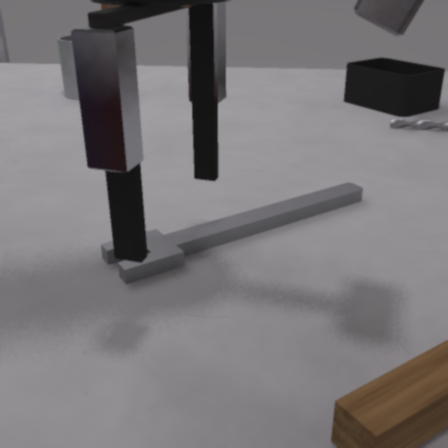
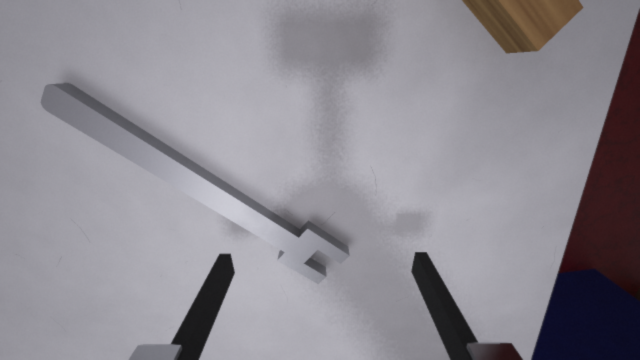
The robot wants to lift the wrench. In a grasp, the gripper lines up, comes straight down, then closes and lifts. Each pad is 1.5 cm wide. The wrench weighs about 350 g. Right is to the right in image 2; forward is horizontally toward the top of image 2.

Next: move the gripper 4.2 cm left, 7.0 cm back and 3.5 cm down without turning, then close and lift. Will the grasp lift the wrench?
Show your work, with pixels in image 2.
Open fingertips: (209, 294) and (335, 293)
Their height above the table: 0.8 cm
Way in: clear.
Between the pads: nothing. They close 0.6 cm to the side of it.
Answer: No.

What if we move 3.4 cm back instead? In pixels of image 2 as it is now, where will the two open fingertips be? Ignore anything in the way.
(241, 301) and (404, 300)
